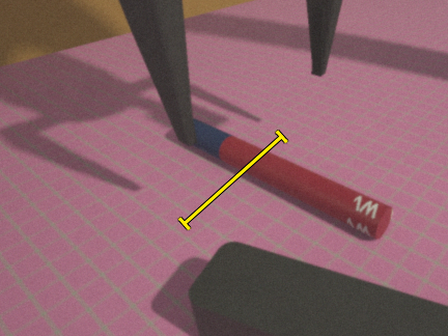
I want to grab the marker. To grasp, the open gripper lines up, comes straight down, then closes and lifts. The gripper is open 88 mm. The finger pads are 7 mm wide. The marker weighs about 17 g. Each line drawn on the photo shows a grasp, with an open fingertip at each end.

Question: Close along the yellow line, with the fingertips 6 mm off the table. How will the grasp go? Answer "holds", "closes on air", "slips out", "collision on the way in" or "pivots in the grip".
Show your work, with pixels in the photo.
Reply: Open fingertips: (184, 223) and (281, 136)
Way in: clear.
The fingers overlap it by 11 mm from their tips.
Width at the pads: 16 mm
Once gripped, the pads press on it head-on.
Weight: about 17 g
Center of mass: (267, 167), 12 mm horizontally from the middle of where it's gripped
The pads can hold that.
Answer: holds
